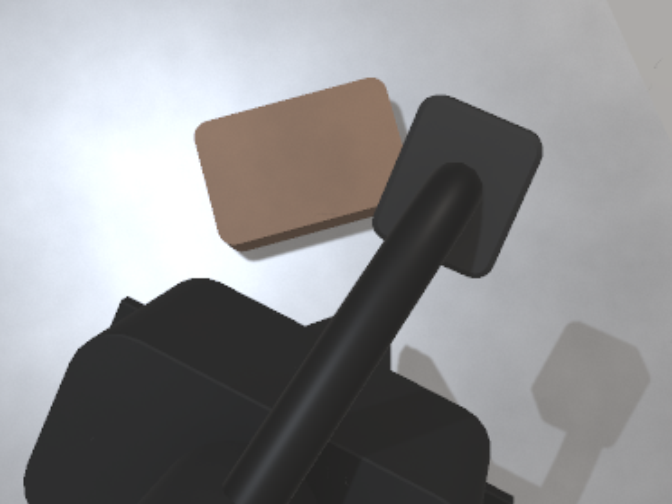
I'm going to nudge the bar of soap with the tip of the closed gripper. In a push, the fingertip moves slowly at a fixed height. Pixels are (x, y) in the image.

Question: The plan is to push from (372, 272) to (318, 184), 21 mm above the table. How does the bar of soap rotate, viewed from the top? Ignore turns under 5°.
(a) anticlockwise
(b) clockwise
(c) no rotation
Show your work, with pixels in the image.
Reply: In the image, it goes mostly up.
The center of mass is at (305, 166). Projected to the push's height, it's at (304, 162).
The push's line passes through the center of mass.
Pushing up, through the center of mass, slides it with almost no turn.
Answer: c
